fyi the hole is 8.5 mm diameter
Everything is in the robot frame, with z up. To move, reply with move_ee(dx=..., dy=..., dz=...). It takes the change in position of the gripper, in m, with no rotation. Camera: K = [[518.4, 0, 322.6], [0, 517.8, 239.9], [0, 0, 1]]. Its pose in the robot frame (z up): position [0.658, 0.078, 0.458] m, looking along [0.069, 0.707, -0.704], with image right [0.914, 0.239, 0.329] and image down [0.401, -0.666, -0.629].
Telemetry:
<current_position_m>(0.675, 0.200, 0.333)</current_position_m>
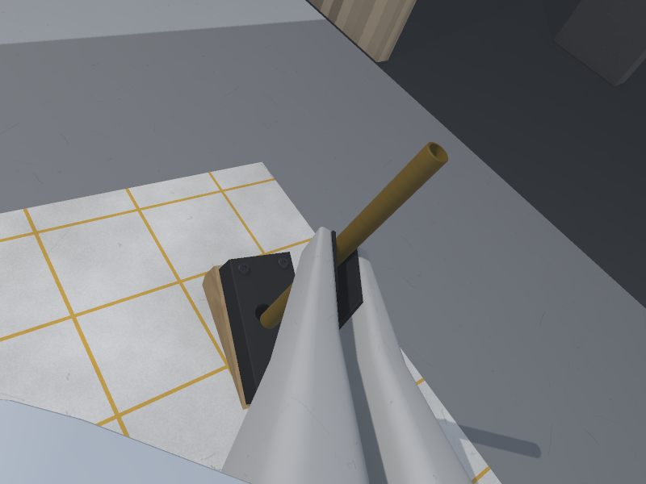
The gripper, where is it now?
(0.675, 0.200, 0.333)
